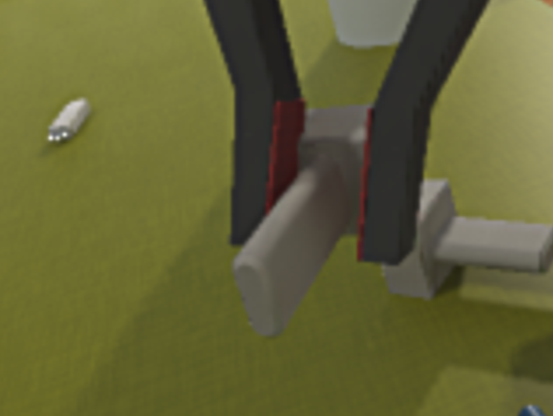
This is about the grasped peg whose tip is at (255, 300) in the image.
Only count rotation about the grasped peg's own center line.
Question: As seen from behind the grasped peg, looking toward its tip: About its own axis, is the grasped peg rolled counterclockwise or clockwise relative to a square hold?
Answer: Clockwise
